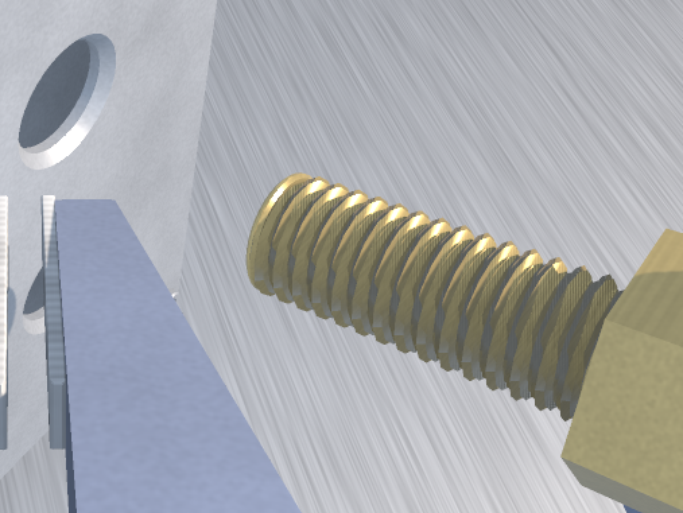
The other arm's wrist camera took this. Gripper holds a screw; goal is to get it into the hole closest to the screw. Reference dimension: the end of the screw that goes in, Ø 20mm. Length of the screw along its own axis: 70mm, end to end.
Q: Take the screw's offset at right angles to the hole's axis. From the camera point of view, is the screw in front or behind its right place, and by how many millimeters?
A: Behind, 4 mm
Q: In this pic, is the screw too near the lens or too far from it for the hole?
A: Too far
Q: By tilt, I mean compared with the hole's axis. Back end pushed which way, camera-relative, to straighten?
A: Away from the camera.
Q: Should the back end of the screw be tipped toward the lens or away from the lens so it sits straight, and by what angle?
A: Away from the lens, 10°
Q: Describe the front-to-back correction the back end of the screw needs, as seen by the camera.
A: Leaning away from the camera
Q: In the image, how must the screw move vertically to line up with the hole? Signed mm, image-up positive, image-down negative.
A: +1 mm
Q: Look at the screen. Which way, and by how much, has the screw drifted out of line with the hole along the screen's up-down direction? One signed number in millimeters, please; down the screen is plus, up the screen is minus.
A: +1 mm
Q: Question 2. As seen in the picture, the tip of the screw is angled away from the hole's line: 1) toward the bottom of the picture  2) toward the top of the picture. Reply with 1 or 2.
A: 1
